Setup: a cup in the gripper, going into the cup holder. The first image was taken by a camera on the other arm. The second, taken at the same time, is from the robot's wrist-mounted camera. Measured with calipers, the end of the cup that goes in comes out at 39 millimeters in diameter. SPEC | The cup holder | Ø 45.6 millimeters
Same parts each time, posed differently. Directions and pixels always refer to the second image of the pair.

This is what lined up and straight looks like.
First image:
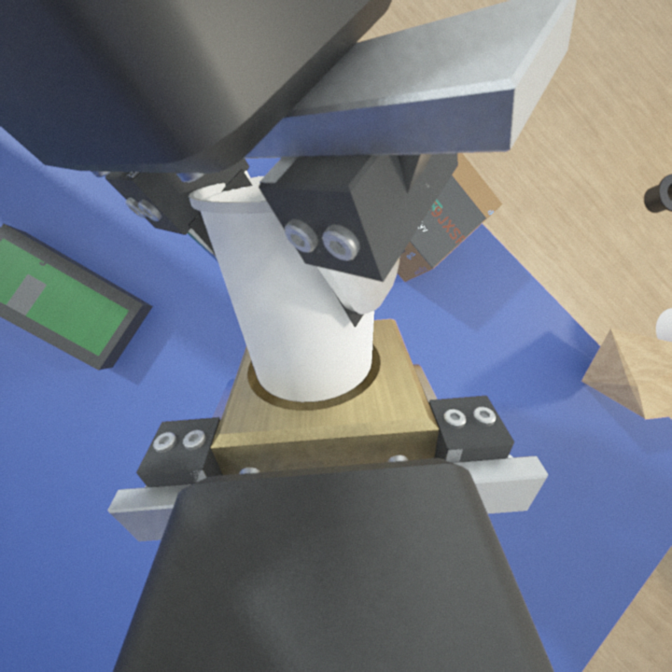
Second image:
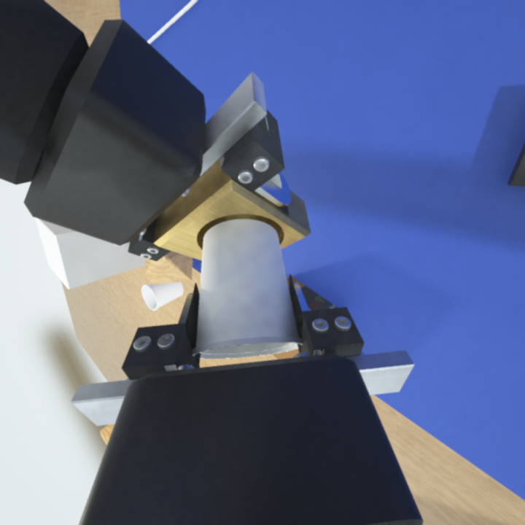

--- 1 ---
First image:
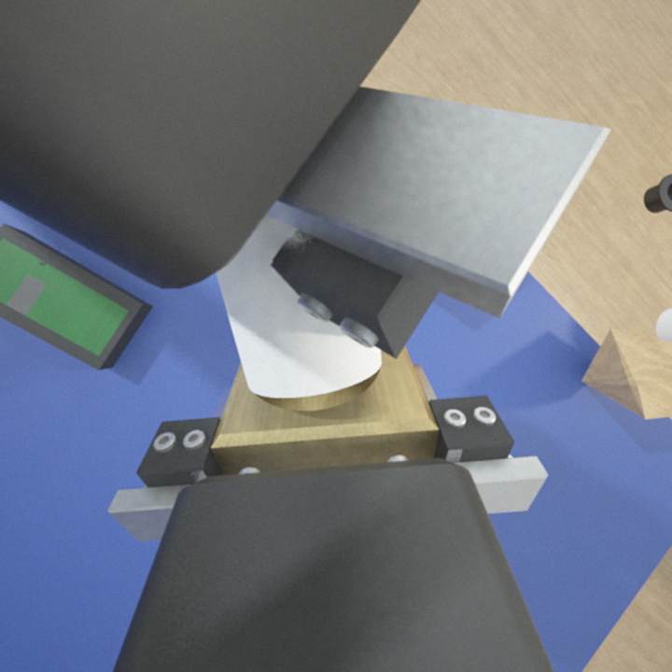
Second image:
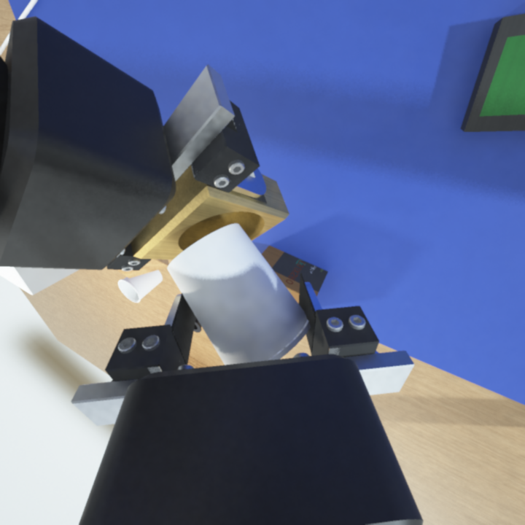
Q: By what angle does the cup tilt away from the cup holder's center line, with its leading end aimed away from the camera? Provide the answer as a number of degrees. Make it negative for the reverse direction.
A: -12
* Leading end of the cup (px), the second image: (204, 247)
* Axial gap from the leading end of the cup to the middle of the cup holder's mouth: 7 mm

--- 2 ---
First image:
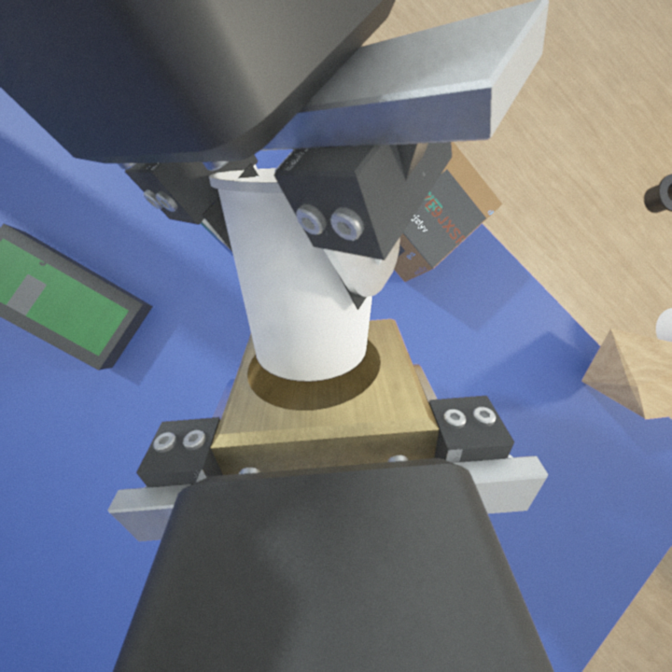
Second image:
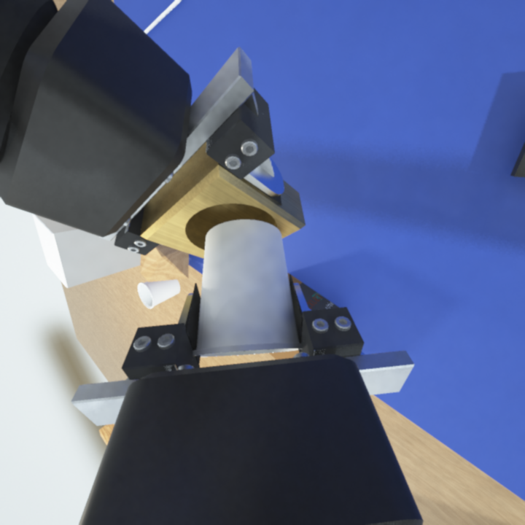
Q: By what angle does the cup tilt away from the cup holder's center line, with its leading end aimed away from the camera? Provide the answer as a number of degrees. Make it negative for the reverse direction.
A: -4
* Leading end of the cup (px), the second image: (244, 239)
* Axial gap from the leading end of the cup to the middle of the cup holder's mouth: 2 mm

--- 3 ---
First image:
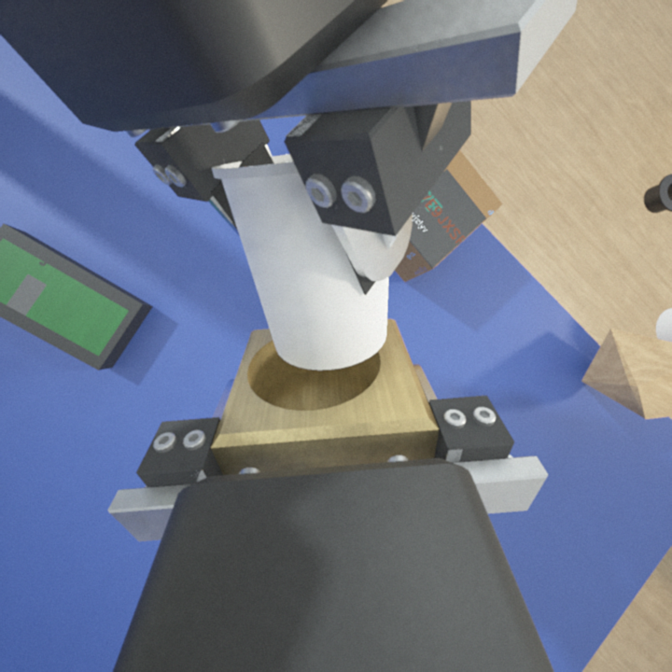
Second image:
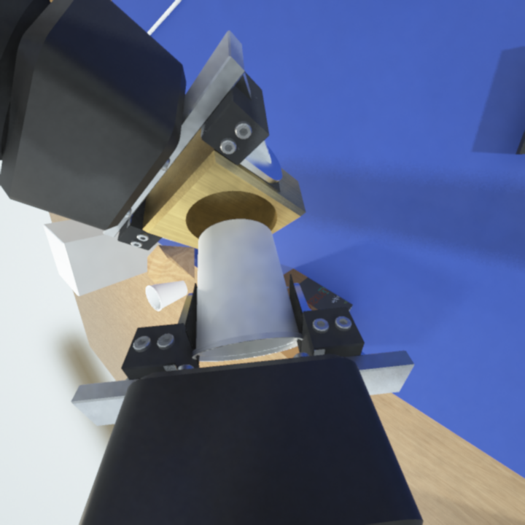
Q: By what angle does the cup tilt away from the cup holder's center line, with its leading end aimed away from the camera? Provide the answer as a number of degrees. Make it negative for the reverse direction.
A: +1
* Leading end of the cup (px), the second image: (236, 242)
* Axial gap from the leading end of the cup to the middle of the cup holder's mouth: 6 mm

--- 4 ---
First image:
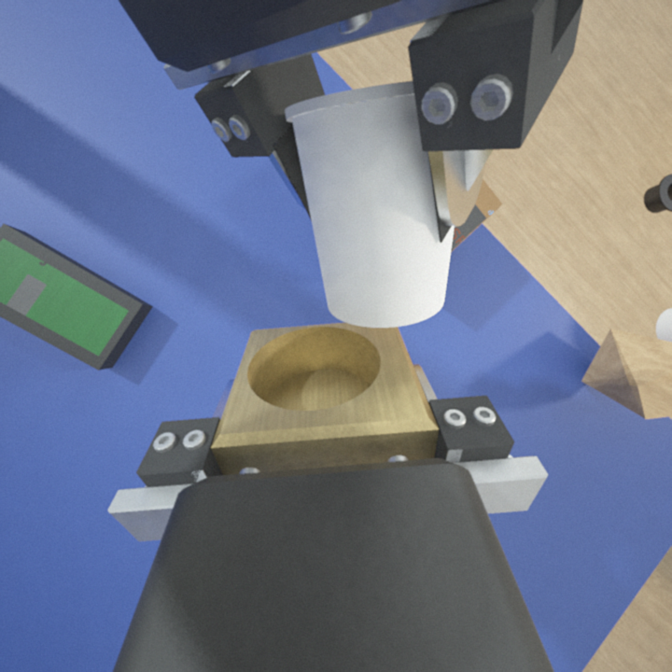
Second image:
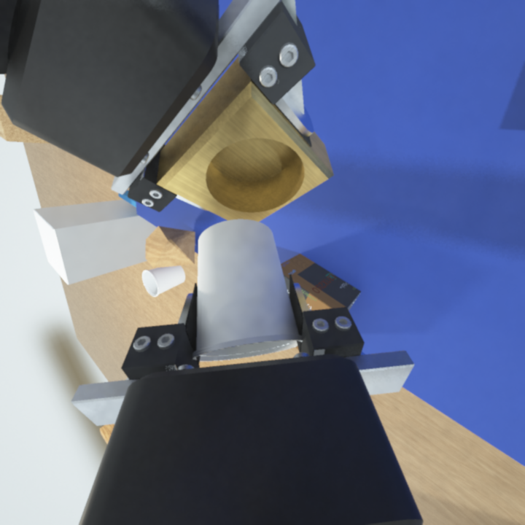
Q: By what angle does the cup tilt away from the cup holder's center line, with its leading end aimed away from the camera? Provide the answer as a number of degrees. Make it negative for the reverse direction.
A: 0
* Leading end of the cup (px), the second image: (236, 241)
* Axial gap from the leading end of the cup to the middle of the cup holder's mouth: 16 mm
